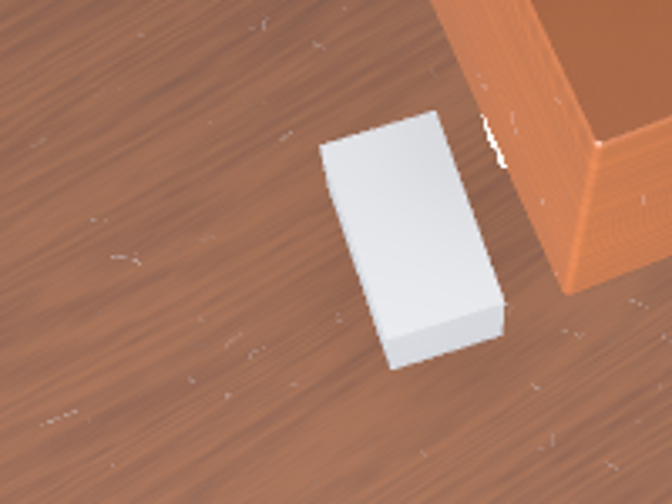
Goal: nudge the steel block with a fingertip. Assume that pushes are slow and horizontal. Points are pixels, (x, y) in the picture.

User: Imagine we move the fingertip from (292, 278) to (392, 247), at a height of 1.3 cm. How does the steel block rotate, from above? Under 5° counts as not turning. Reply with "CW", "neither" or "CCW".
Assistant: neither
